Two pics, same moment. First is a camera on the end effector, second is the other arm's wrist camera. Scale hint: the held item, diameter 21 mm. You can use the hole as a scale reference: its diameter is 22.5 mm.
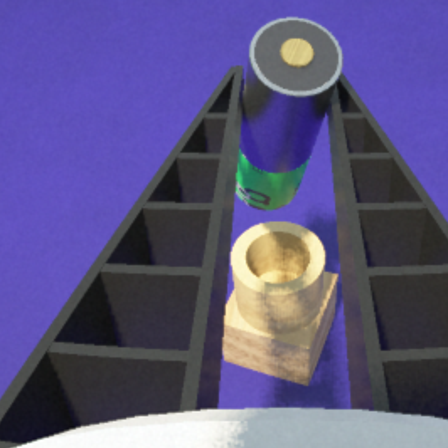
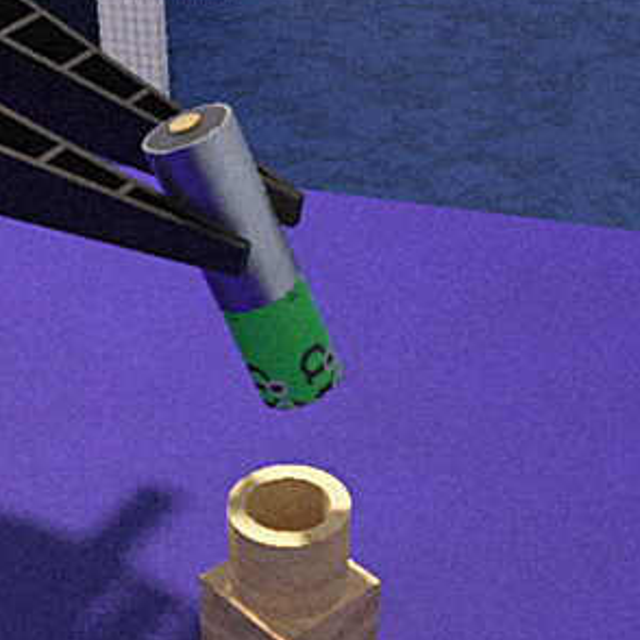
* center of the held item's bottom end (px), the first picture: [265, 179]
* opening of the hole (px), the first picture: [277, 256]
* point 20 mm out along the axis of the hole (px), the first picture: [276, 219]
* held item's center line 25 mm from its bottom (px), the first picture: [274, 144]
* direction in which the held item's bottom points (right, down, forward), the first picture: [-0.12, 0.55, 0.83]
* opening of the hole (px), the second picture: [288, 504]
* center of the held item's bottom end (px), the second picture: [302, 384]
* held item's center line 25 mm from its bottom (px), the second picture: [264, 299]
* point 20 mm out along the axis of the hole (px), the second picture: [288, 443]
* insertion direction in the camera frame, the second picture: [-0.02, 0.78, 0.62]
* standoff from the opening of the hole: 37.1 mm
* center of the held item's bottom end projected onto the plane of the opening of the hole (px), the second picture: [301, 500]
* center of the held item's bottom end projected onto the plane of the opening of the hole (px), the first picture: [269, 251]

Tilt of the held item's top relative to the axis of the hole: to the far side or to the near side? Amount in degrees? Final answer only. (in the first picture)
near side, 20°

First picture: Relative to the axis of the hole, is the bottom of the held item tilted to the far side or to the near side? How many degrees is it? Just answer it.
far side, 20°

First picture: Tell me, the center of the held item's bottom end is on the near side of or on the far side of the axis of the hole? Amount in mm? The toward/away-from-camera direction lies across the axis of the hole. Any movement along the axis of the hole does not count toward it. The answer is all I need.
far side, 2.3 mm

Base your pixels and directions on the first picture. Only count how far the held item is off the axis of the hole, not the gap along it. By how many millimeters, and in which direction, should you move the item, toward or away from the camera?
2.3 mm toward the camera

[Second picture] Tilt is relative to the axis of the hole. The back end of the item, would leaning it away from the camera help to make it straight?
No
